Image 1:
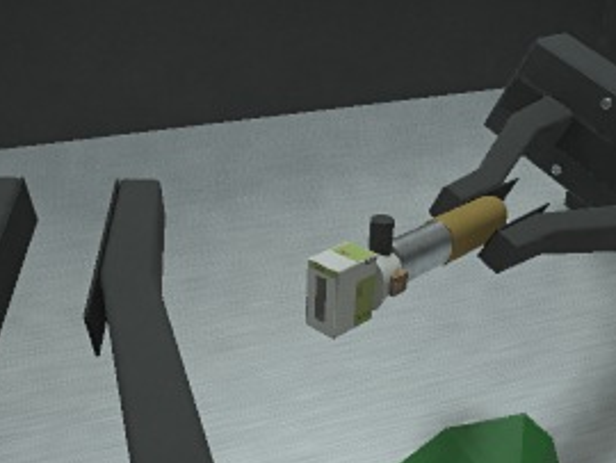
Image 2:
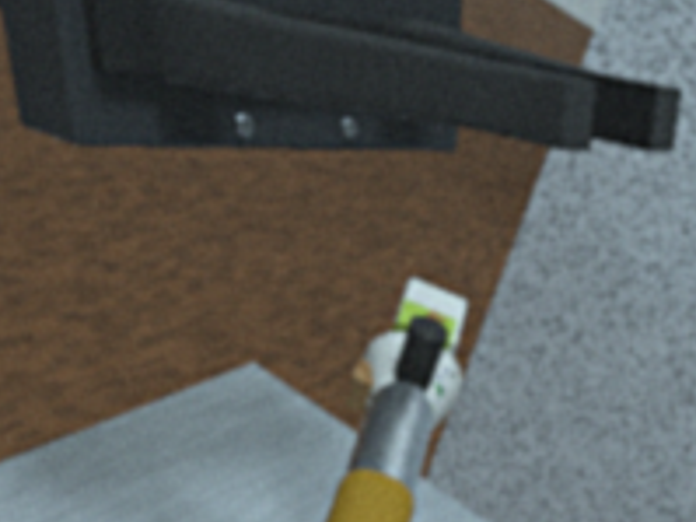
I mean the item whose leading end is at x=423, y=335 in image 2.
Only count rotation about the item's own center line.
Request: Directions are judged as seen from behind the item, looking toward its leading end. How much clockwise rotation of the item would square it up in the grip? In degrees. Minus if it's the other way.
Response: -24
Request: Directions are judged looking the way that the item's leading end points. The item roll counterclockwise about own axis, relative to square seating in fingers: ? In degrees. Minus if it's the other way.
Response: -24
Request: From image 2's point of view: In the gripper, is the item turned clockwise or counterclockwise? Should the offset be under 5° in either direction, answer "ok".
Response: Clockwise
